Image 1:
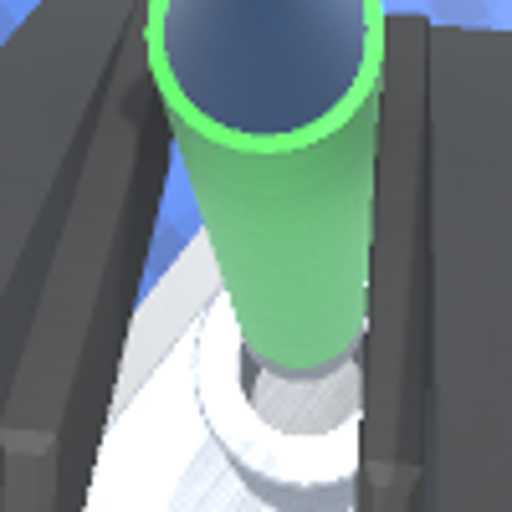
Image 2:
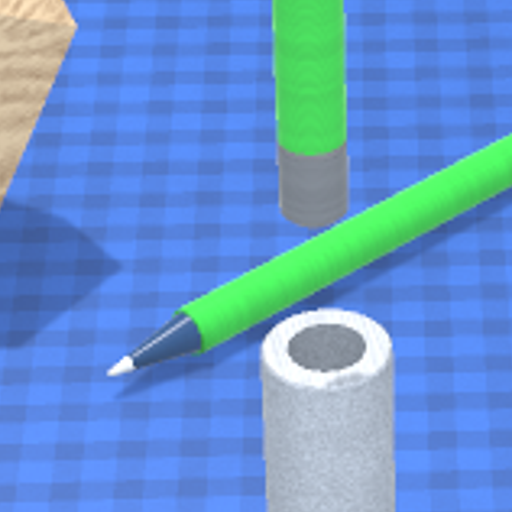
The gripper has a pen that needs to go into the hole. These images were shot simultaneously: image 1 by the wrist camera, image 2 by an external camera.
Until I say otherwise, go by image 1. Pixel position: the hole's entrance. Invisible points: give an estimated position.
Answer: [305, 364]
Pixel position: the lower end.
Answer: [301, 315]
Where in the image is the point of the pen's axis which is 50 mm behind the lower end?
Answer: [290, 227]
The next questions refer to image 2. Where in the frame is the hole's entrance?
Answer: [326, 347]
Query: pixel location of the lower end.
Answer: [314, 212]
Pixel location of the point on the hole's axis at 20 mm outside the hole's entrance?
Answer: [323, 232]
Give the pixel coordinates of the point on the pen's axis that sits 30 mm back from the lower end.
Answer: [308, 28]
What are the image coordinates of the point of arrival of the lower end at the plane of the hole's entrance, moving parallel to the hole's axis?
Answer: [318, 343]
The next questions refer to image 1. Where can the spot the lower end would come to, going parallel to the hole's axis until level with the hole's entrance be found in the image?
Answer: [305, 344]
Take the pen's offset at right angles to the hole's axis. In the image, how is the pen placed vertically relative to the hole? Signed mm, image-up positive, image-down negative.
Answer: +2 mm
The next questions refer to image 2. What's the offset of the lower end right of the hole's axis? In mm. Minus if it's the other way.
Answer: -1
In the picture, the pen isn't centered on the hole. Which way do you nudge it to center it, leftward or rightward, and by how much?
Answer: Rightward, 1 mm
